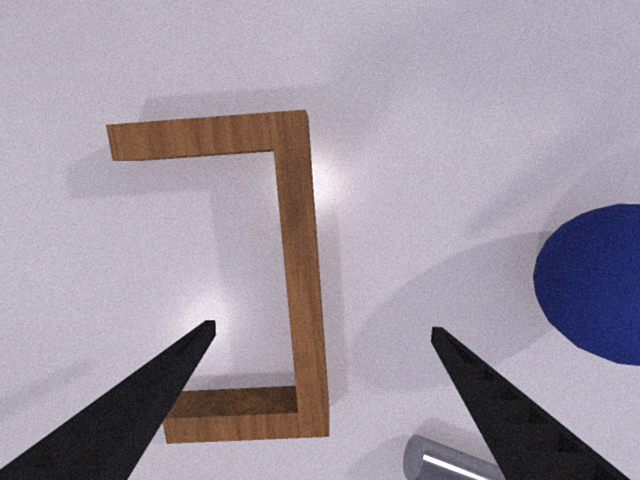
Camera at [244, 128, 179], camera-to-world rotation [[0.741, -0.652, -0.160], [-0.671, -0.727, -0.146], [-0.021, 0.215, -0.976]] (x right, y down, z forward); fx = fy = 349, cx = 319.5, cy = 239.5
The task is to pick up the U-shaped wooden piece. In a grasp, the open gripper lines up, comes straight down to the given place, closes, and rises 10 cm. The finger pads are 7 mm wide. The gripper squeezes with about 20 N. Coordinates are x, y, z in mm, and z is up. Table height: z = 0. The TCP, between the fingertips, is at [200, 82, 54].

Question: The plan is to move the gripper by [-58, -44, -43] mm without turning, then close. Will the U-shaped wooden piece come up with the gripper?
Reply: No

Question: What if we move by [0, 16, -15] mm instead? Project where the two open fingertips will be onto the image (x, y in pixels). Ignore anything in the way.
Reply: [200, 286] and [397, 291]
